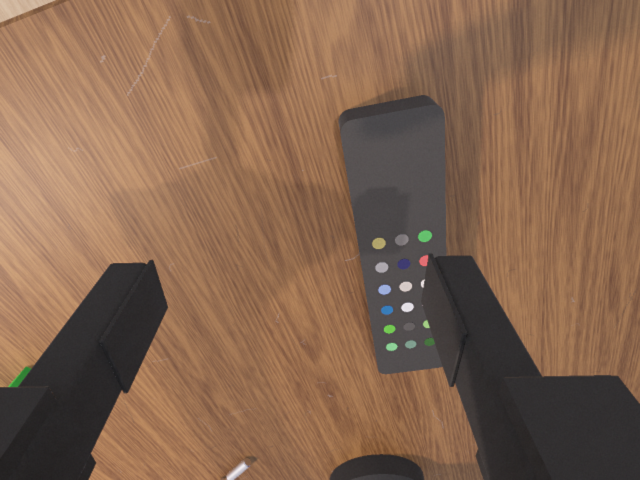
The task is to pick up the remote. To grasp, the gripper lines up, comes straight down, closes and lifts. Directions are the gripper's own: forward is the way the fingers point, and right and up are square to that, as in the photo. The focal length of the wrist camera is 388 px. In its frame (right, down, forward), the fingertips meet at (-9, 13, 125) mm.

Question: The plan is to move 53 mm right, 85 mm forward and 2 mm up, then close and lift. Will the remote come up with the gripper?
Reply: Yes.

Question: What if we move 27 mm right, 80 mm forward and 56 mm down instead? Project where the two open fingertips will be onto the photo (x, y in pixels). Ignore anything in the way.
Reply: (278, 270) and (426, 266)

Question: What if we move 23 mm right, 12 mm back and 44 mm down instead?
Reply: (245, 399) and (482, 394)

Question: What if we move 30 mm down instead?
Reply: (181, 348) and (414, 343)

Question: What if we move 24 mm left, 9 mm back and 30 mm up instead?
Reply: (30, 216) and (353, 209)
